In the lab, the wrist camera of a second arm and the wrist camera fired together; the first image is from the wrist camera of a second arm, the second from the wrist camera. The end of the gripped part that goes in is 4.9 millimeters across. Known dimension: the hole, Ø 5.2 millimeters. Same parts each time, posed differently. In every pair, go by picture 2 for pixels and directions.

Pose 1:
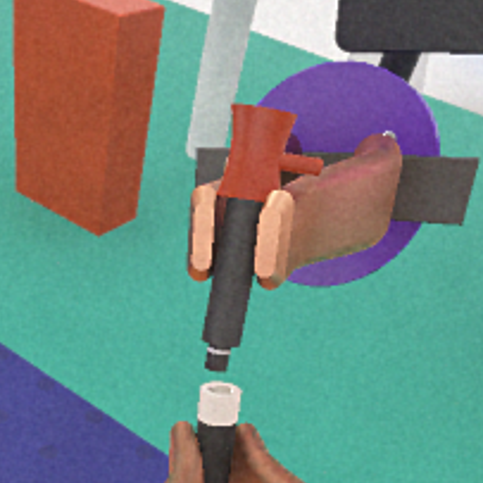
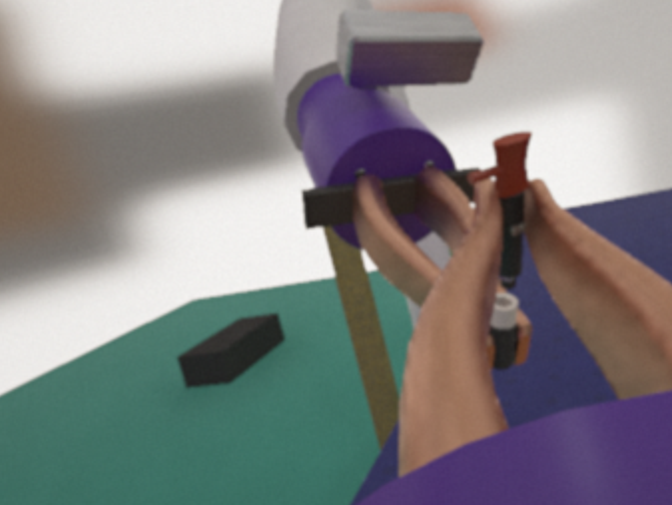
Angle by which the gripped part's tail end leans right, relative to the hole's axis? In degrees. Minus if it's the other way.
-2
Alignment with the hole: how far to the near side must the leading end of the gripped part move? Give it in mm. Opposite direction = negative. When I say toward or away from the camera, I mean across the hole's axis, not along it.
1.8
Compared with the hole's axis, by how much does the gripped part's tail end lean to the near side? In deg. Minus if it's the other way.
8
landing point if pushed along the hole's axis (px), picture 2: [506, 298]

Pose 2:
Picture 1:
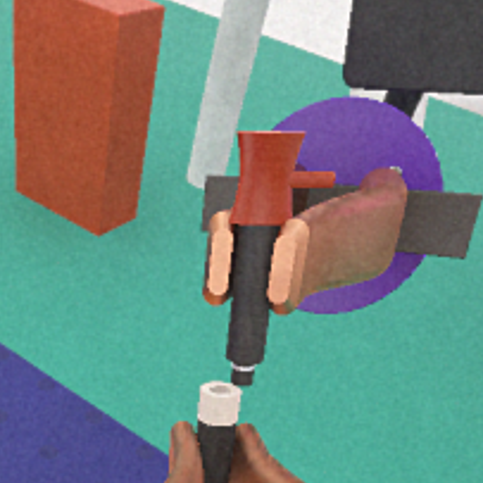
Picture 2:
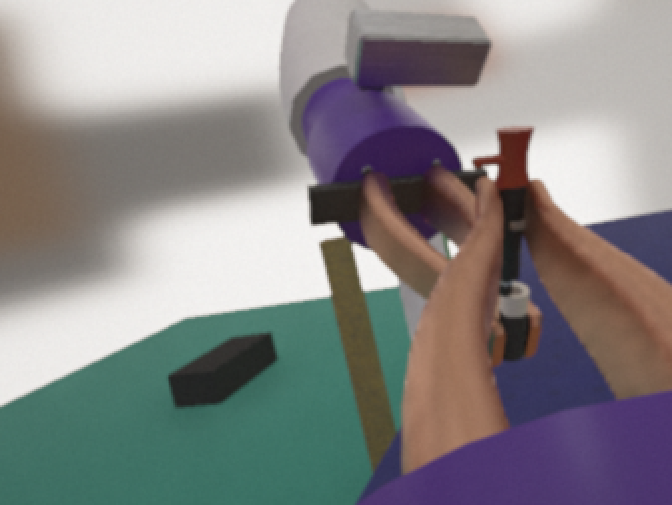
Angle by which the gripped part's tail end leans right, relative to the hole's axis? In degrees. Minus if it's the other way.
0
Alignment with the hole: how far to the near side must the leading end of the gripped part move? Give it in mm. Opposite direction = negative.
-4.2
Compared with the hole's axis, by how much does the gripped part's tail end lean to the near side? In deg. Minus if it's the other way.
-3
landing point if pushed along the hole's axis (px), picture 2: [504, 296]

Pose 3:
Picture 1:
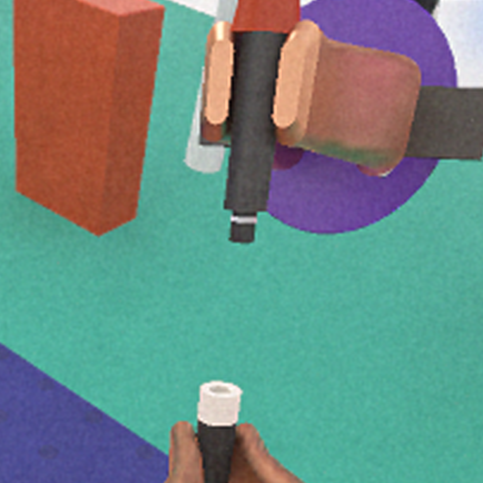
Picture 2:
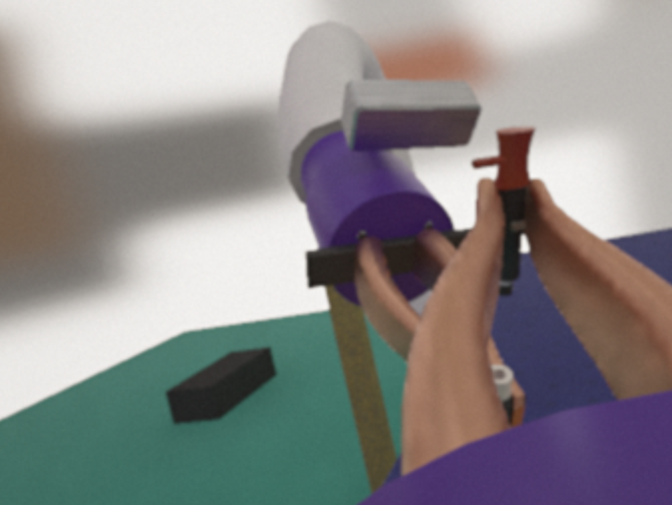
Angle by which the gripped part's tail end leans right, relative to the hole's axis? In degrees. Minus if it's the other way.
0
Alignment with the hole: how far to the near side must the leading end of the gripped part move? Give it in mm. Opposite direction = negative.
-1.4
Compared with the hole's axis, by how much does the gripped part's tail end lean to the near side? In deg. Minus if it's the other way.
0
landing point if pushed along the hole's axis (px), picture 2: [498, 377]
